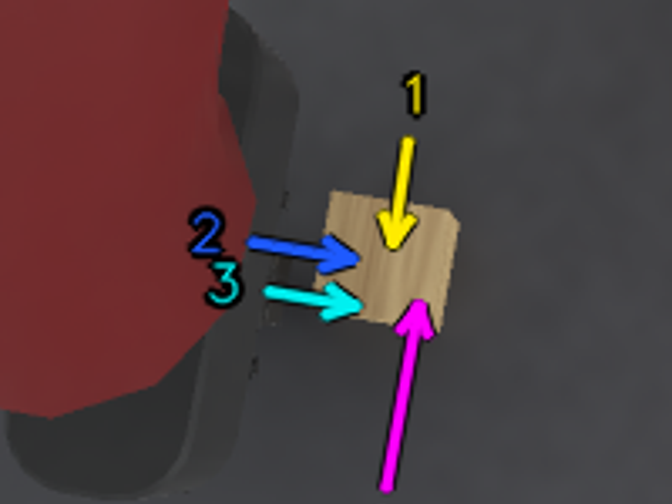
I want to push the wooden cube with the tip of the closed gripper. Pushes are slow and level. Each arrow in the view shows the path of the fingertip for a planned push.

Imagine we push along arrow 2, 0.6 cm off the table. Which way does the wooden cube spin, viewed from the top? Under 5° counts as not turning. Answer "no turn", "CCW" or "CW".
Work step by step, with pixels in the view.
The push goes from (252, 242) to (351, 259).
In the view, it goes mostly right.
The center of mass is at (387, 263). Projected to the push's height, it's at (392, 266).
The push's line passes through the center of mass.
Pushing right, through the center of mass, slides it with almost no turn.
Answer: no turn
